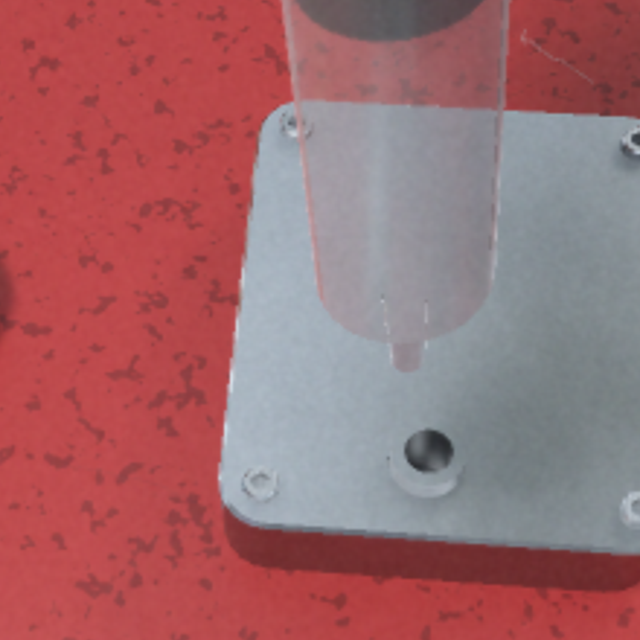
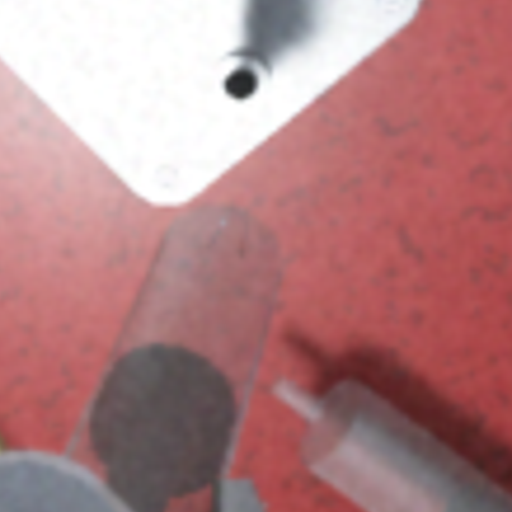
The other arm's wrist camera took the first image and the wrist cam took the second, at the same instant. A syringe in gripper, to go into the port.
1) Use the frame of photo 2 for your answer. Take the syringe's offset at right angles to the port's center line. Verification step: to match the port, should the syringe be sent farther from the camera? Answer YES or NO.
NO

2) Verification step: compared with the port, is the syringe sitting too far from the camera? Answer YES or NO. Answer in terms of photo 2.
YES

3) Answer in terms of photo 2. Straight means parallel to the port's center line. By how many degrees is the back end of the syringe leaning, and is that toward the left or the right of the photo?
9°, toward the left.

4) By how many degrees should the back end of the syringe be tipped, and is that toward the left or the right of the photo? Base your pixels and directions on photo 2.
9°, toward the right.

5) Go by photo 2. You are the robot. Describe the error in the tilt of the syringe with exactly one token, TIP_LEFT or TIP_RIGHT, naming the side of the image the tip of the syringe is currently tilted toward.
TIP_RIGHT

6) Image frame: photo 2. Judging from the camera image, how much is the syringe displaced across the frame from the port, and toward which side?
0.6 mm toward the right
